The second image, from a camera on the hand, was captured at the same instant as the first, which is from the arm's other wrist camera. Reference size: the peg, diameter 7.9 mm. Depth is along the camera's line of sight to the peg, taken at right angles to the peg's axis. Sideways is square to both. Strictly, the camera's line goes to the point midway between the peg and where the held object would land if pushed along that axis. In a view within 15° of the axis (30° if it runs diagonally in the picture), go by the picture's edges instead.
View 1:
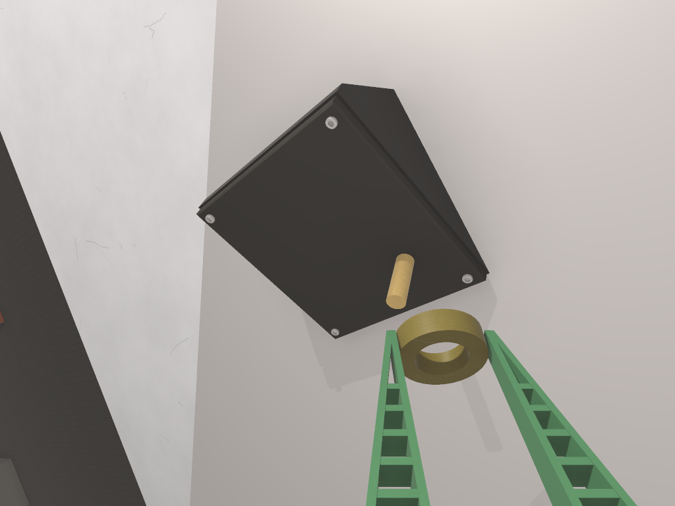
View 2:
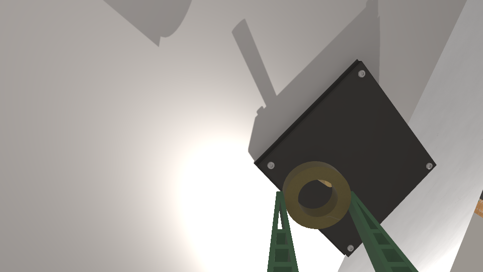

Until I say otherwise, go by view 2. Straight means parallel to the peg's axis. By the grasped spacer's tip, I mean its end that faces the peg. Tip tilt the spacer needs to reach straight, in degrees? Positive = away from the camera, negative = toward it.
-12°

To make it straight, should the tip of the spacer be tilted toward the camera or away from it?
The tip should be tilted 12° toward the camera.

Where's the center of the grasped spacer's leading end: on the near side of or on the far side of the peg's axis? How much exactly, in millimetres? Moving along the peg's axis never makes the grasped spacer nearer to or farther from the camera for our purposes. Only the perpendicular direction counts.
14 mm to the near side

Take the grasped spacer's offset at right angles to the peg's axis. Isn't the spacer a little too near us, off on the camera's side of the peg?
Yes
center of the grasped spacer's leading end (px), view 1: [437, 337]
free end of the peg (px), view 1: [395, 302]
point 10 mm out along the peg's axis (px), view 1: [391, 321]
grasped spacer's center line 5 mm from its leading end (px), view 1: [439, 348]
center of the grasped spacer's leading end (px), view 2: [313, 191]
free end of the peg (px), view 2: [331, 180]
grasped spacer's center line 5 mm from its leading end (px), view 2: [315, 194]
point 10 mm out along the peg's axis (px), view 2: [340, 186]
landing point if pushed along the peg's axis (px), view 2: [302, 182]
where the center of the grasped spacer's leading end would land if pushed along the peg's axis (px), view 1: [440, 310]

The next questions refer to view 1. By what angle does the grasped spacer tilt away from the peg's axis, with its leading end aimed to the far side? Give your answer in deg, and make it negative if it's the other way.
0
